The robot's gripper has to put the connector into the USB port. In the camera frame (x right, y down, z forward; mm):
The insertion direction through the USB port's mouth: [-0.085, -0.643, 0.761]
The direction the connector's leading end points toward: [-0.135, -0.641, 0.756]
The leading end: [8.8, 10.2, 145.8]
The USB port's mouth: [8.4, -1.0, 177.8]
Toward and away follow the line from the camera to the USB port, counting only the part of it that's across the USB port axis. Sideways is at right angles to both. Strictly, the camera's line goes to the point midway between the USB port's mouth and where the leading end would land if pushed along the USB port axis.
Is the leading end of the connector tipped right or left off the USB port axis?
left
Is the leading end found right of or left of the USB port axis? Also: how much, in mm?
0 mm
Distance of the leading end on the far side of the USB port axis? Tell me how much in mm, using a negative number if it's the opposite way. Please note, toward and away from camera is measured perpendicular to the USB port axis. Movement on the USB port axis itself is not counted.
-12
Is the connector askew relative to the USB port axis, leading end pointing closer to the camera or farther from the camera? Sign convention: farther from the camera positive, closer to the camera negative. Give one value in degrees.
-1
